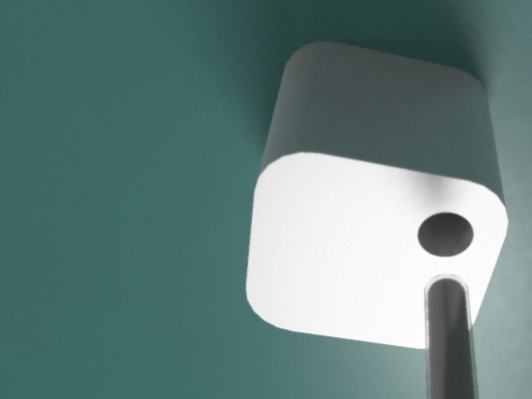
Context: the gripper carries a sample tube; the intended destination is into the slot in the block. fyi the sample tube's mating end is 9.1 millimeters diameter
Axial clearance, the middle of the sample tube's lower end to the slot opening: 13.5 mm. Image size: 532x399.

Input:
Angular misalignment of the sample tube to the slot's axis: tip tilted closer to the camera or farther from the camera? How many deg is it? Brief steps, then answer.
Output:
If it were straight, the sample tube would be seen about 41° from end-on
It's seen about 41° from end-on
Its rear end leans 41 - 41 = 0°
Final answer: 0 degrees
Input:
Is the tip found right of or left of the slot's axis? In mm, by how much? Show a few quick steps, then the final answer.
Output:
Tip at [446, 288], slot at [445, 235]
Gap along the axis ≈ 13.5 mm
Pushed straight in, it lands at [443, 246]
Its miss has a component of 2.8 px left
Scale that way ≈ 4.74 px/mm
Offset = 2.8 / 4.74 = 0.6 mm
Final answer: Left, 0.6 mm
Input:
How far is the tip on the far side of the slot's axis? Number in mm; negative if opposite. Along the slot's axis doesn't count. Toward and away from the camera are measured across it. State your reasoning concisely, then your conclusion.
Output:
Tip at [446, 288], slot at [445, 235]
Gap along the axis ≈ 13.5 mm
Pushed straight in, it lands at [443, 246]
Its miss has a component of 11.1 px farther from the camera
Scale that way ≈ 3.75 px/mm
Offset = 11.1 / 3.75 = 3.0 mm
Final answer: 3.0
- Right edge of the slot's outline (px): [474, 233]
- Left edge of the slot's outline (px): [417, 237]
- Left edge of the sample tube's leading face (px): [425, 289]
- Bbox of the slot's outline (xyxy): [417, 212, 473, 257]
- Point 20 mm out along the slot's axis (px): [449, 299]
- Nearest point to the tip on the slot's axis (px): [448, 277]
